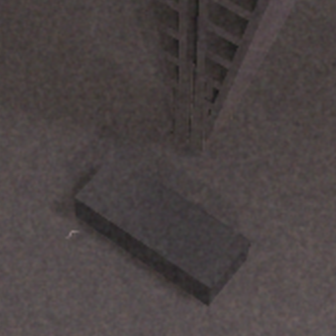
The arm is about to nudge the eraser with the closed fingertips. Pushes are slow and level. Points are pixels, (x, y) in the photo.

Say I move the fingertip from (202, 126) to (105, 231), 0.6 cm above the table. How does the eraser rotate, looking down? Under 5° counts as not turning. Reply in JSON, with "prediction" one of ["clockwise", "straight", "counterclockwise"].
{"prediction": "counterclockwise"}
